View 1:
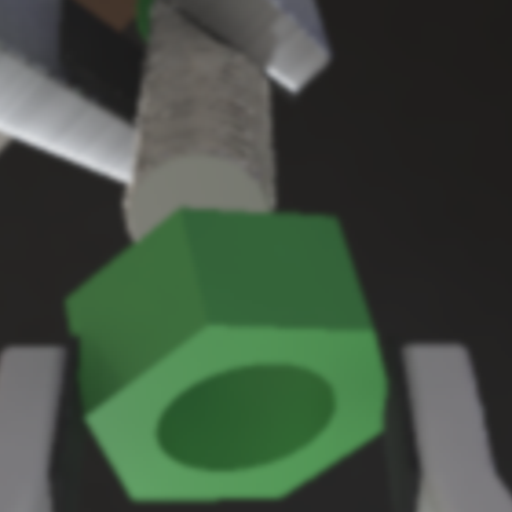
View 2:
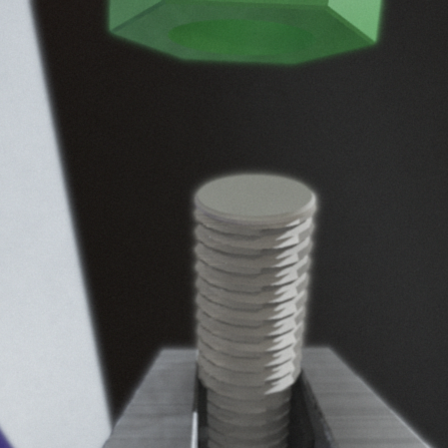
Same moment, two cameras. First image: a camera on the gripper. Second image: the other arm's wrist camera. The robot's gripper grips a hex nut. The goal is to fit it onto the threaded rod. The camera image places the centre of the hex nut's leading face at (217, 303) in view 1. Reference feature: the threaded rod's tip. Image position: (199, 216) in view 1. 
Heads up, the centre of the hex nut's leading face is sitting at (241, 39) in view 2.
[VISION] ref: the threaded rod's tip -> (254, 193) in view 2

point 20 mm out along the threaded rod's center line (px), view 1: (194, 326)
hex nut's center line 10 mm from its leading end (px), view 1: (238, 387)
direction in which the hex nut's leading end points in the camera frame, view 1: [-0.18, -0.79, 0.59]
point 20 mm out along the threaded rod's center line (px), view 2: (261, 10)
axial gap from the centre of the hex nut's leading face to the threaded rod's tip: 17.2 mm
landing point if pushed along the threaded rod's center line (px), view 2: (238, 190)
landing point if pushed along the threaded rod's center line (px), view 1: (219, 210)

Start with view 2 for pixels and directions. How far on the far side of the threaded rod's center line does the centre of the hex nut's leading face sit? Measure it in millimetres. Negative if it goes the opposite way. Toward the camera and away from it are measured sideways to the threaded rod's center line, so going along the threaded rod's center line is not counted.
1.0

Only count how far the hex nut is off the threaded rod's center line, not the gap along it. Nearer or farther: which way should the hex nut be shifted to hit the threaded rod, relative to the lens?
Nearer

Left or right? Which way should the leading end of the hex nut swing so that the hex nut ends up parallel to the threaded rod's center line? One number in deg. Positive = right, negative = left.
2

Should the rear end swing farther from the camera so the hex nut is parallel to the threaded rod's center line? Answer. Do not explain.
no
